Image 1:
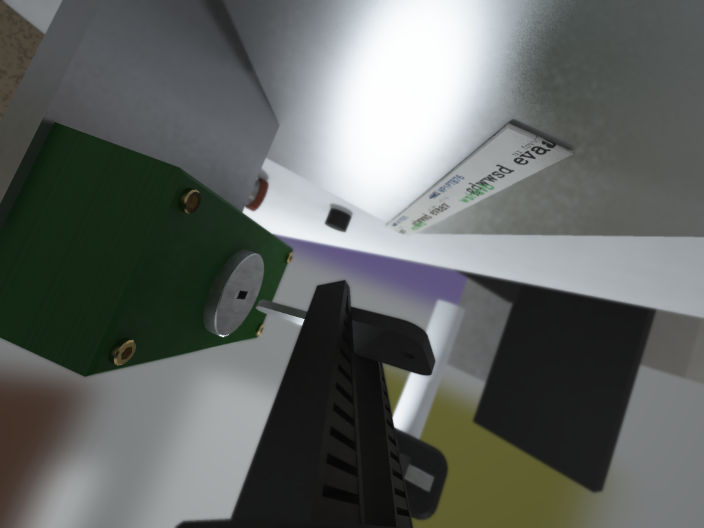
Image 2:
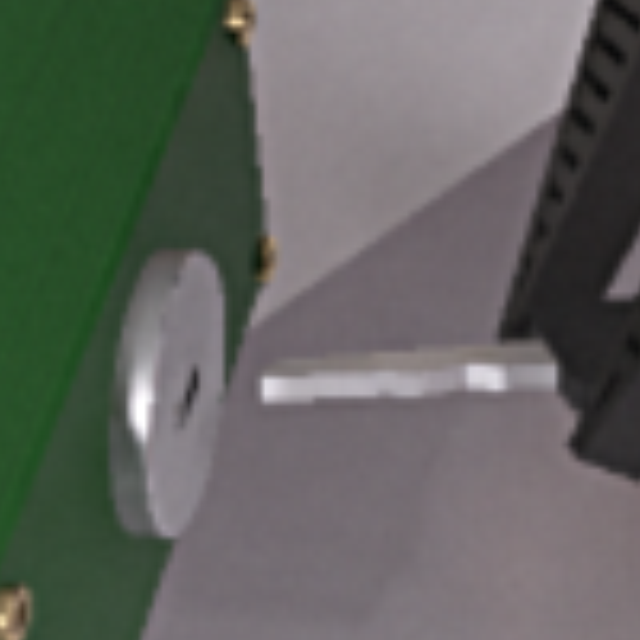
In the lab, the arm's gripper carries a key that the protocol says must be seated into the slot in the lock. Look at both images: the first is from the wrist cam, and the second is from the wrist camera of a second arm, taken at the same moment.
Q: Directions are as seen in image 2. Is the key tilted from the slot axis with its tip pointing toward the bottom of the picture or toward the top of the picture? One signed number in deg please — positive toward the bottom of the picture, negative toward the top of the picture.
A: +10.4
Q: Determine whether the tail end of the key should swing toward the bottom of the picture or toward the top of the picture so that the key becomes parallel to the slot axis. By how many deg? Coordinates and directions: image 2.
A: down, 10.4 degrees
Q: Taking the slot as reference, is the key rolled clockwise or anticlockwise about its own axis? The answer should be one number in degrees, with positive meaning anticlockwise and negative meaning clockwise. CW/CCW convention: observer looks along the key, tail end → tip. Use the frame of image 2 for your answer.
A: -22.9
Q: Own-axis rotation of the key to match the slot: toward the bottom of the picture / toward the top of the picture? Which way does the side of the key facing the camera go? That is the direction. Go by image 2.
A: down
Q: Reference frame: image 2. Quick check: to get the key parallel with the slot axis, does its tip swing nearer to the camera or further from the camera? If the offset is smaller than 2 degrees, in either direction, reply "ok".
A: further
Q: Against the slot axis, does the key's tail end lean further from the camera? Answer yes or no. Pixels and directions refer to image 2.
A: yes
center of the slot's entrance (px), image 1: (242, 295)
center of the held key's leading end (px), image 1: (259, 305)
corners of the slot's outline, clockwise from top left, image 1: (240, 290), (247, 291), (244, 299), (236, 298)
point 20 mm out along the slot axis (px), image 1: (295, 316)
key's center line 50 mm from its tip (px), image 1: (396, 345)
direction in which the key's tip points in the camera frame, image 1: [-0.87, -0.16, 0.46]
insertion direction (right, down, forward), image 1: [-0.93, -0.35, 0.12]
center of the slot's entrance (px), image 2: (190, 394)
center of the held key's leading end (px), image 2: (261, 384)
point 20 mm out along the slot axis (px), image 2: (374, 414)
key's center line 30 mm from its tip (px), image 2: (535, 364)
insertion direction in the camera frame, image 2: [-0.99, -0.10, 0.13]
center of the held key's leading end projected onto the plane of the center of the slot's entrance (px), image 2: (192, 377)
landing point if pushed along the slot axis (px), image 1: (239, 297)
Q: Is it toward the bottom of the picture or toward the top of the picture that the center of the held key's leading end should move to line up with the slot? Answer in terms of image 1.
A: up
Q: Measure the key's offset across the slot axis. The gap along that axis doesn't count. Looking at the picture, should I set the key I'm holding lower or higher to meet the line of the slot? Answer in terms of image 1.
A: higher
